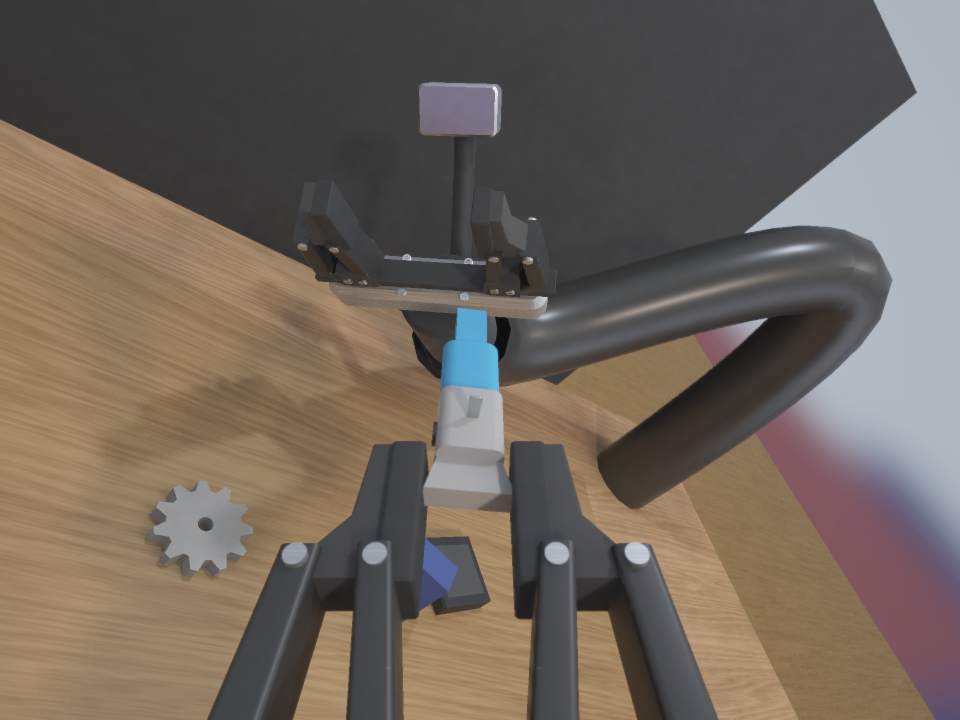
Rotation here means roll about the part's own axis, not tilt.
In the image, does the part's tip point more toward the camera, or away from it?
Away
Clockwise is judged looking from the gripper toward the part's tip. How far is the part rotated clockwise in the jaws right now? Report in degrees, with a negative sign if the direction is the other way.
+8
